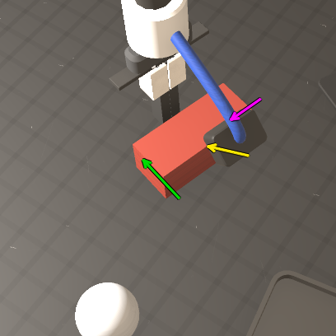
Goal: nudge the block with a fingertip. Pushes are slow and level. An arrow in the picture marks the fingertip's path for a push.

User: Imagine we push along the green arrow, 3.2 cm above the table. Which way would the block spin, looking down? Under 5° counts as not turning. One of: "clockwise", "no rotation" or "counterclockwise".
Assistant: clockwise
